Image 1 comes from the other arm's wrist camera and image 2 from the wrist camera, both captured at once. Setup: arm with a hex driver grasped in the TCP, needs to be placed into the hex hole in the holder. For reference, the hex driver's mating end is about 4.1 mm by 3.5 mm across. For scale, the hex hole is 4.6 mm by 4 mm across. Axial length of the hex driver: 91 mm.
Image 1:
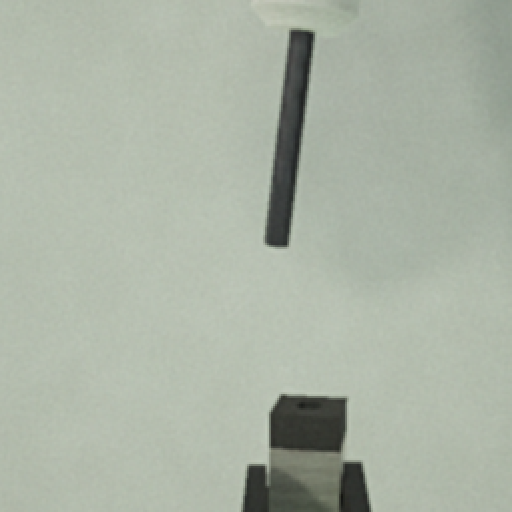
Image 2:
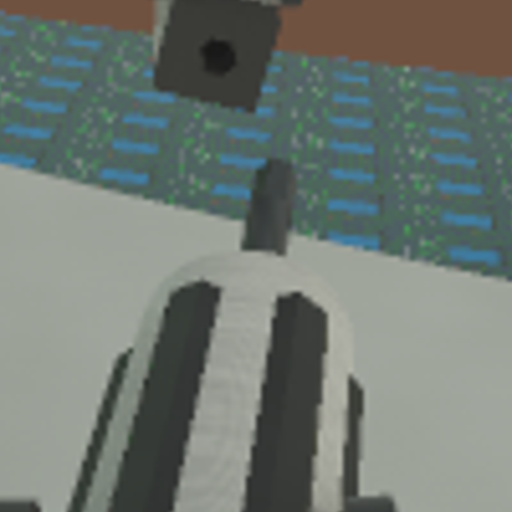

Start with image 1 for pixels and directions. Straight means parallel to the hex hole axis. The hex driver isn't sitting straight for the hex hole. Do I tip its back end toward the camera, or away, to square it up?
Away

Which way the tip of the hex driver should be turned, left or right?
It should be turned to the right.

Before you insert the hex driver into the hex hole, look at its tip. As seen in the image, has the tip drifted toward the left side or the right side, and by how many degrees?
The left side, 7 degrees

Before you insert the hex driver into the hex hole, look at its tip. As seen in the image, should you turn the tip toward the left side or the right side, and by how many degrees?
The right side, 7 degrees

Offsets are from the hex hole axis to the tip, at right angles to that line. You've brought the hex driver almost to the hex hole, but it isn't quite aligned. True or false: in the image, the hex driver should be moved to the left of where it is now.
False

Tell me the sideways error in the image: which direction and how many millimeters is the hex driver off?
Left, 5.4 mm

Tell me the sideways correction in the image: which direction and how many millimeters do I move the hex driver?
Right, 5.4 mm

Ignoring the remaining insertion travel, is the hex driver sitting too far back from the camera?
Yes.
